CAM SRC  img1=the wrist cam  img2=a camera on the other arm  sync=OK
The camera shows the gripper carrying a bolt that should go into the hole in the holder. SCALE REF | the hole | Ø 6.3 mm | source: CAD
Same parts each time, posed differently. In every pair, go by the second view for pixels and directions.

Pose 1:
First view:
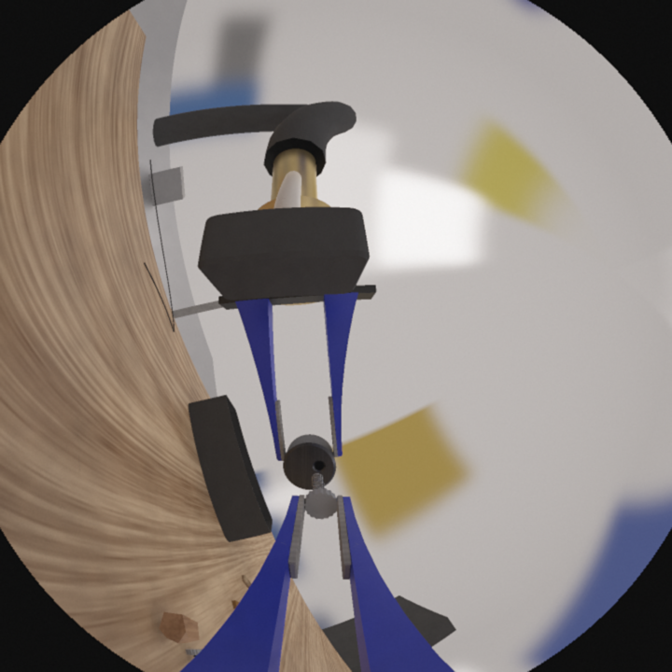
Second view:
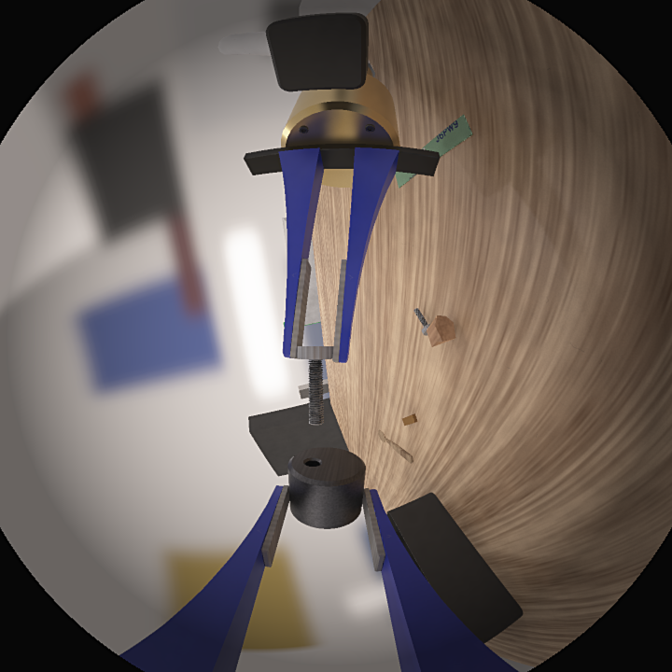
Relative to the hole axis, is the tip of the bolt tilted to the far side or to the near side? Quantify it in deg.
near side, 3 degrees
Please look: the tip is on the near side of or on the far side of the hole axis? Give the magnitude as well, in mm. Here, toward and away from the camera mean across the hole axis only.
0 mm
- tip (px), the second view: (316, 423)
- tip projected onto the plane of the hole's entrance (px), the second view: (315, 462)
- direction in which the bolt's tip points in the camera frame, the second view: [0.00, 1.00, -0.06]

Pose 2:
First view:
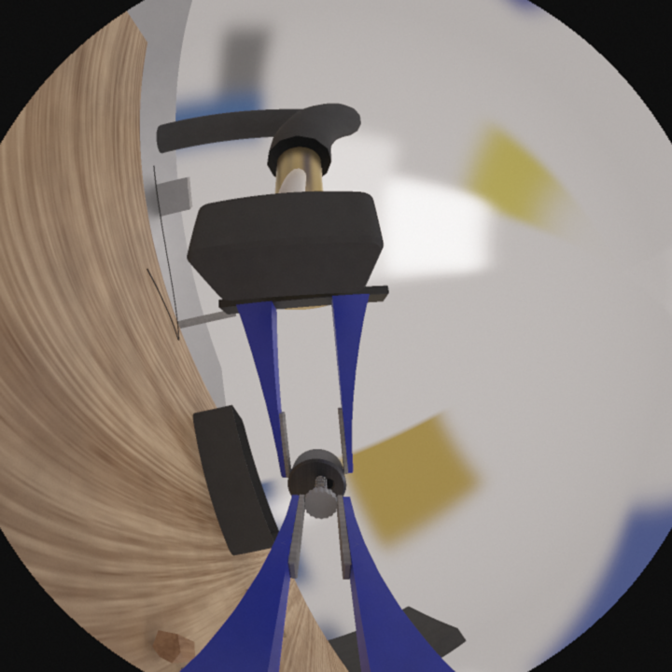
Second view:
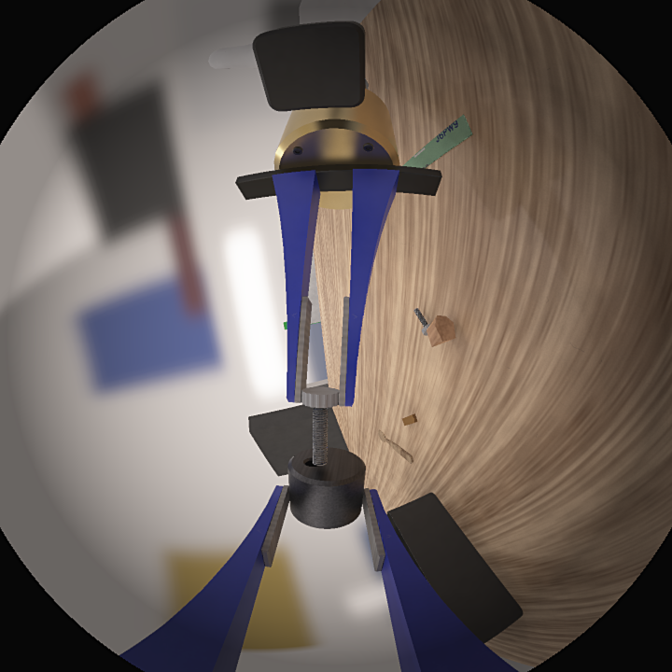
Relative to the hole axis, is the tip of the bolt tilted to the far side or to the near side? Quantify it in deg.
0 degrees
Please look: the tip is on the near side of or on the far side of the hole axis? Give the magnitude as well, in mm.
near side, 4 mm
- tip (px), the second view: (319, 462)
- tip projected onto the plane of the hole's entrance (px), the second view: (319, 466)
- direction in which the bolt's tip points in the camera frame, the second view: [-0.03, 1.00, -0.02]
